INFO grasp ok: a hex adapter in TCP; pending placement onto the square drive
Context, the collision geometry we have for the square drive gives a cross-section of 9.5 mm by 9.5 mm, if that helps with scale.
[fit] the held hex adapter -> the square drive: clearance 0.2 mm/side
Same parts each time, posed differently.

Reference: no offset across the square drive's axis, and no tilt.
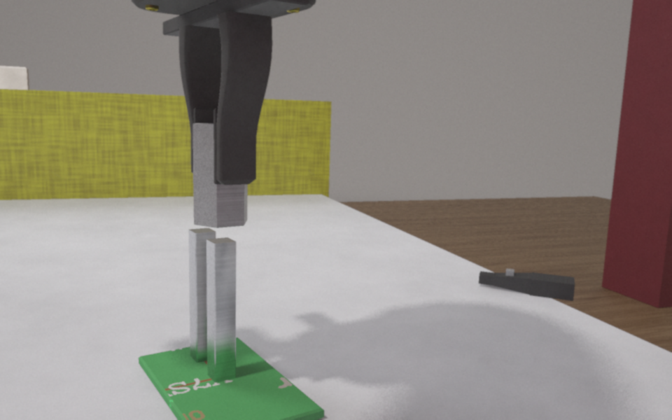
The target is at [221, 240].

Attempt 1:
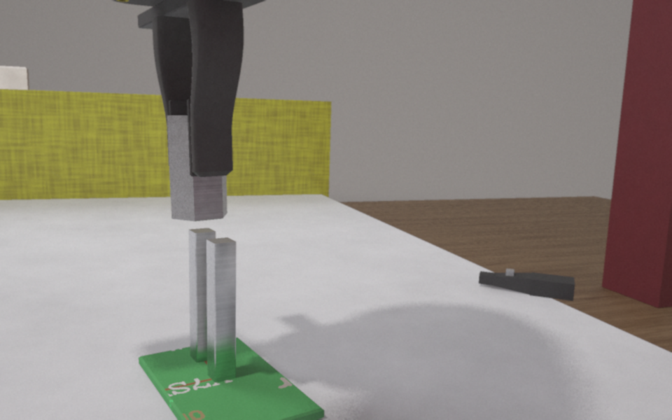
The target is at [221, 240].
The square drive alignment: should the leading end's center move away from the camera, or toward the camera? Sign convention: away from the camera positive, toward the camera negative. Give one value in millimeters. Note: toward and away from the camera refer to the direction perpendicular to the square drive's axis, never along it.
2.5
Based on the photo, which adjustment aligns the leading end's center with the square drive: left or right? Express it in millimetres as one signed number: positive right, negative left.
8.2
